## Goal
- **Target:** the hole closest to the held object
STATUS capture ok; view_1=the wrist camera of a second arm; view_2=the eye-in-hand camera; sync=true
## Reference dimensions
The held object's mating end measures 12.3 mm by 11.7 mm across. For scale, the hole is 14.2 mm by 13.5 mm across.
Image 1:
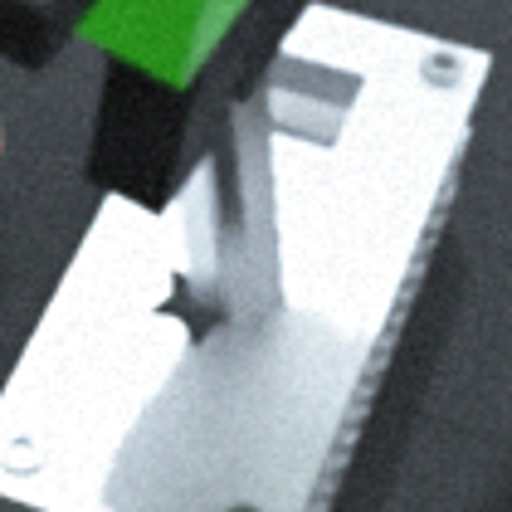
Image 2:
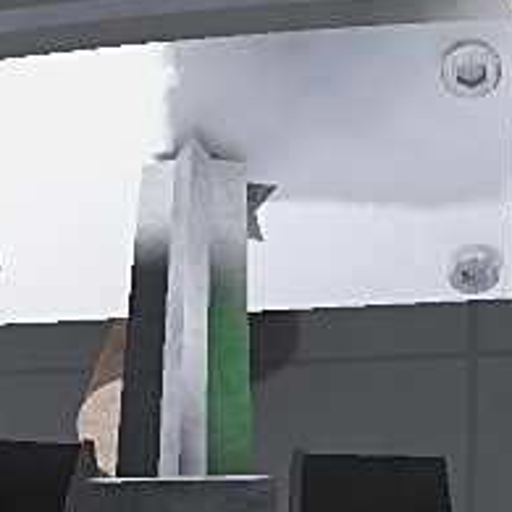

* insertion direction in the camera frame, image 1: [0.01, 0.53, 0.85]
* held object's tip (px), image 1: (242, 295)
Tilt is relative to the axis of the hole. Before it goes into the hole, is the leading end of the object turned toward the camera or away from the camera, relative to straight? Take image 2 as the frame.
toward
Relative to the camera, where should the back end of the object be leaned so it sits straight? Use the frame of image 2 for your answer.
Toward the camera
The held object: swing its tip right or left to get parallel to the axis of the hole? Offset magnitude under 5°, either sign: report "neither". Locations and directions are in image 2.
right
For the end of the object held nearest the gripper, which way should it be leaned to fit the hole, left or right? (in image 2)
left
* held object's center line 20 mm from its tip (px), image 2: (189, 302)
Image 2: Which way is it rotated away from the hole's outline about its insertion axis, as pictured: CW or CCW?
CW
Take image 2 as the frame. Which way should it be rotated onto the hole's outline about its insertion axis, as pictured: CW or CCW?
CCW
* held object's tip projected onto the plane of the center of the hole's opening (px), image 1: (241, 300)
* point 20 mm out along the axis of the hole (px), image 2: (202, 313)
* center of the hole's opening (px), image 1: (198, 302)
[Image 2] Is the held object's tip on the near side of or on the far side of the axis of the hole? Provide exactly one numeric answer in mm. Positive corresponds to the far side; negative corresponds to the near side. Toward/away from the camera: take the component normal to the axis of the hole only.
-4.0
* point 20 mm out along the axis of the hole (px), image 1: (208, 199)
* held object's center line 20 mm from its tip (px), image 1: (230, 194)
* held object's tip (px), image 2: (194, 177)
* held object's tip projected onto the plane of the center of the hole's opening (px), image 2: (196, 172)
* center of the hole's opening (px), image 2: (222, 205)
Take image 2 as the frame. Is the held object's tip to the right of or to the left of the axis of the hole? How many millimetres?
left, 3.9 mm
